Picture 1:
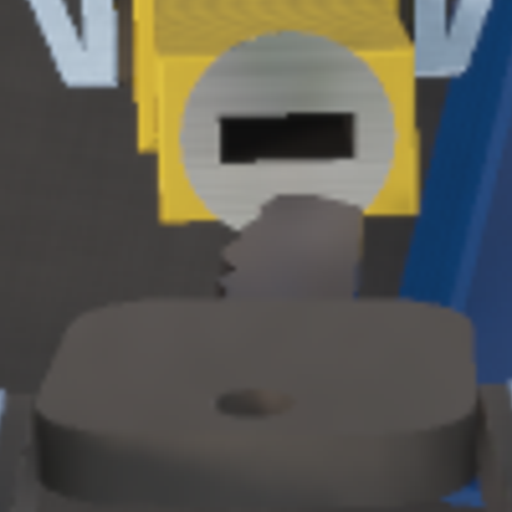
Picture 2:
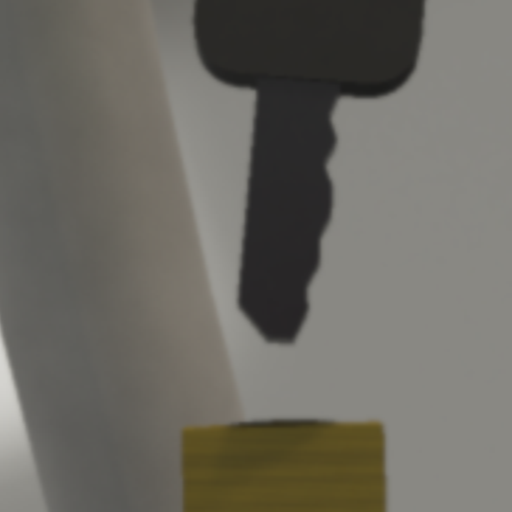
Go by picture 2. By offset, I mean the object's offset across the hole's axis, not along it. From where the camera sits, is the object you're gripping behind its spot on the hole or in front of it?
Behind
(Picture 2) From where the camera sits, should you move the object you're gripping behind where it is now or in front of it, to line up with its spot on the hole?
In front
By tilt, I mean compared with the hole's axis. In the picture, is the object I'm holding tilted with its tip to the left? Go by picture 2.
Yes
